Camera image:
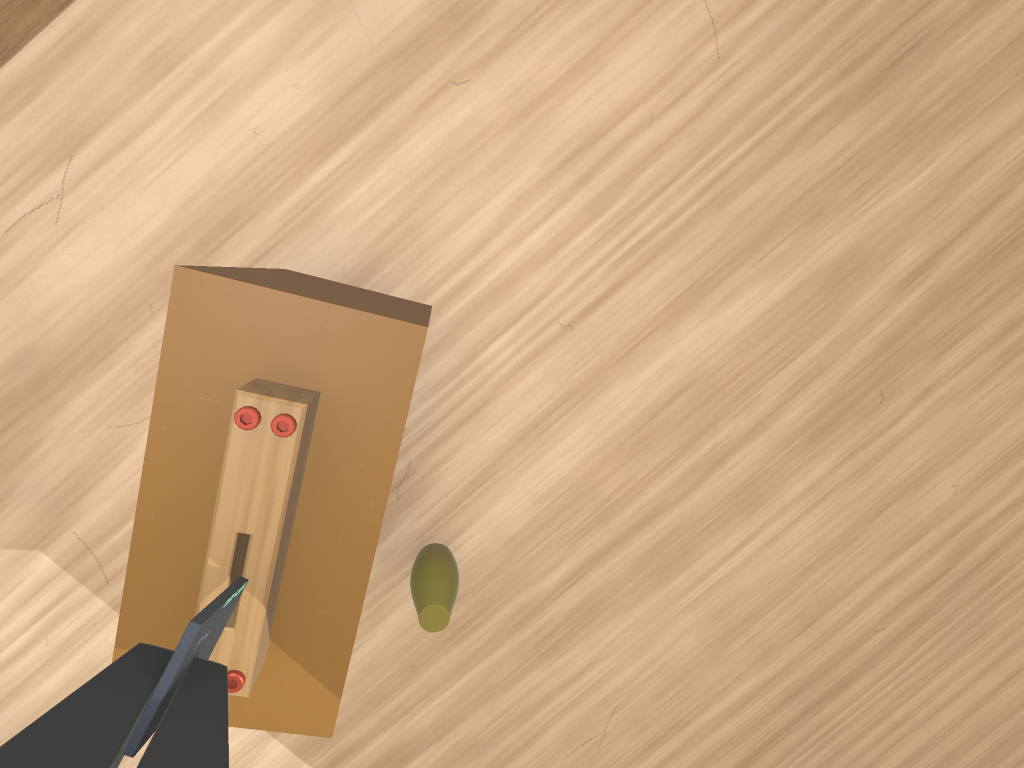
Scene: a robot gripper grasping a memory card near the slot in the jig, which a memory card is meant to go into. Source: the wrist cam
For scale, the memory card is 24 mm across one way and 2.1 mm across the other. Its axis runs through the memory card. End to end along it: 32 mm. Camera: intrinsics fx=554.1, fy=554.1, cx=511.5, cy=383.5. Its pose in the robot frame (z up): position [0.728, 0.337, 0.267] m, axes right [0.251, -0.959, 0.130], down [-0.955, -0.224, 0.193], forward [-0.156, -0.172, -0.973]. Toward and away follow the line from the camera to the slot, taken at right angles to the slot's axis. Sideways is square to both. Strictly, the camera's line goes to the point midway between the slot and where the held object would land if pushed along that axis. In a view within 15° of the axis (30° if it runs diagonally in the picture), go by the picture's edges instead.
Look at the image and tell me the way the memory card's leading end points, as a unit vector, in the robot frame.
[-0.28, 0.00, -0.96]

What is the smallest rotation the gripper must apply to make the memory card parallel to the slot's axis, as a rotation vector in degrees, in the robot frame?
[0, -16, 0]

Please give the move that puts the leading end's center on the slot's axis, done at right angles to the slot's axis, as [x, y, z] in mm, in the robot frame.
[8.1, -0.1, 0.0]

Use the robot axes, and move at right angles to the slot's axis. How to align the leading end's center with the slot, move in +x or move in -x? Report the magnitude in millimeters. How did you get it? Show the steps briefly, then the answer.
Move right ≈ -2.6 mm, along [-0.33, -0.94, 0.00]
Move away from the camera ≈ -7.7 mm, along [-0.94, 0.33, 0.00]
x: -2.6 × -0.33 + -7.7 × -0.94 = 8.1 mm
Answer: 8.1 mm +x

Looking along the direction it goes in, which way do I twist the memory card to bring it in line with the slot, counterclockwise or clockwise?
Twist it 13° counterclockwise.

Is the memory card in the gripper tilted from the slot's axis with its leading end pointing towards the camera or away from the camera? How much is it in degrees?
15° away

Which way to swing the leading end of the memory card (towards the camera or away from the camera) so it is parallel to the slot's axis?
towards

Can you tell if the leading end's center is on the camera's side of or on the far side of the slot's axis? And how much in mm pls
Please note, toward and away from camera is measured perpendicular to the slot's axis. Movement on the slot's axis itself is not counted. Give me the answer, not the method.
7.7 mm to the far side

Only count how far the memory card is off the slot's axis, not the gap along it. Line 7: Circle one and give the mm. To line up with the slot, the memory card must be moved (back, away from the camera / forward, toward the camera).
Forward, toward the camera, 7.7 mm
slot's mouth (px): [235, 582]
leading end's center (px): [220, 626]
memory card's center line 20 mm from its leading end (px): [187, 661]
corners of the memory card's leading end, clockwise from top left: [240, 575], [249, 579], [198, 678], [190, 675]
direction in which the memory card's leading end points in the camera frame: [-0.19, 0.08, 0.98]
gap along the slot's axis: 5.7 mm
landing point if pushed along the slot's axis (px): [228, 612]
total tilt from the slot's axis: 16°
